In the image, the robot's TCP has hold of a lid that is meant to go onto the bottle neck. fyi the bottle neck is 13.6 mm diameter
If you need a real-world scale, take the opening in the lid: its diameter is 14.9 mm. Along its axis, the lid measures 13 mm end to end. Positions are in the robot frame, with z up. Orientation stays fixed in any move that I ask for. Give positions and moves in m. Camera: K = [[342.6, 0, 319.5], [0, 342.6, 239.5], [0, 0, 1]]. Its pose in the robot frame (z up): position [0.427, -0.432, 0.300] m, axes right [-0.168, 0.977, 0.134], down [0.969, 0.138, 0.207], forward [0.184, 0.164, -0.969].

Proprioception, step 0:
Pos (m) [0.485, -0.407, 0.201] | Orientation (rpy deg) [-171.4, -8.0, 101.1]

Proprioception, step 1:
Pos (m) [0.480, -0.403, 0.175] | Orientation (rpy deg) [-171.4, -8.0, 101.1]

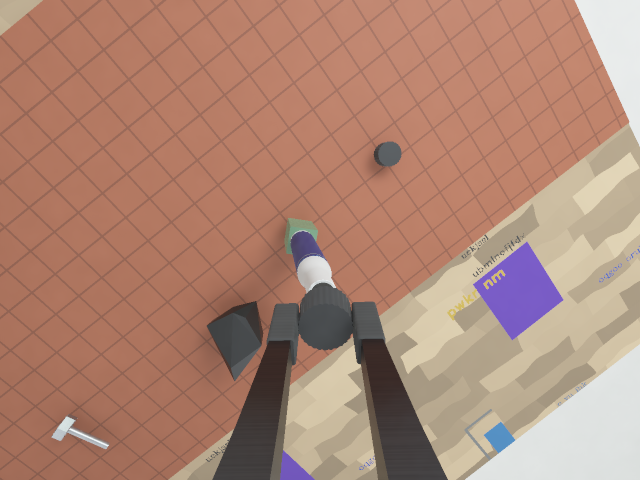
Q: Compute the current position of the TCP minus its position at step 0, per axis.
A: [-0.005, 0.004, -0.026]
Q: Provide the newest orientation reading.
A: [-171.4, -8.0, 101.1]
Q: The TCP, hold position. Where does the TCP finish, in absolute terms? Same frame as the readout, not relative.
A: [0.480, -0.403, 0.175]
